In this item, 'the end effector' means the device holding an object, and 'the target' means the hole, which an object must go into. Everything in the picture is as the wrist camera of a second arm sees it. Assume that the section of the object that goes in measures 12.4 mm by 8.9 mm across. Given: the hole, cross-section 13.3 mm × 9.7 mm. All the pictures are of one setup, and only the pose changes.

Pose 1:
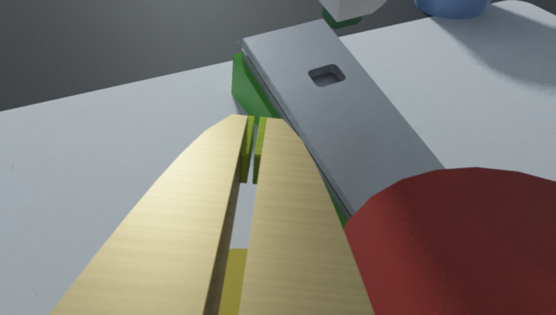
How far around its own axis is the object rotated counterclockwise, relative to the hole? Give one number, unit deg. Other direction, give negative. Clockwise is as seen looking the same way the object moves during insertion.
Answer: 0
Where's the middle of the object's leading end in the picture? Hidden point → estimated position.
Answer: (341, 19)
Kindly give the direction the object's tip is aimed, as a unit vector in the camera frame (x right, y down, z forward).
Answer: [-0.11, 0.59, 0.80]
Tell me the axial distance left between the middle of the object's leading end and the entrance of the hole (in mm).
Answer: 26.2

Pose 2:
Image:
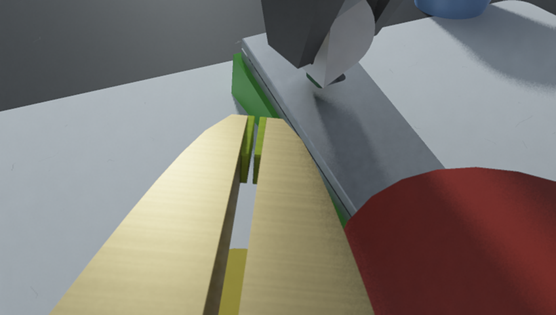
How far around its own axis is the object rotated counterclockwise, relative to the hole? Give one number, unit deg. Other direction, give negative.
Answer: 14
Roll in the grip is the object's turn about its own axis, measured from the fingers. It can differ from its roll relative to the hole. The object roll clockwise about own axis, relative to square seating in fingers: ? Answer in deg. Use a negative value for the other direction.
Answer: -1
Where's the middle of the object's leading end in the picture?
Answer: (324, 75)
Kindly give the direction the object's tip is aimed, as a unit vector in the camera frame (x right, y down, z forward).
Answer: [0.02, 0.42, 0.91]
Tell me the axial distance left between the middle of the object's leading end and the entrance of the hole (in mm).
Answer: 2.2
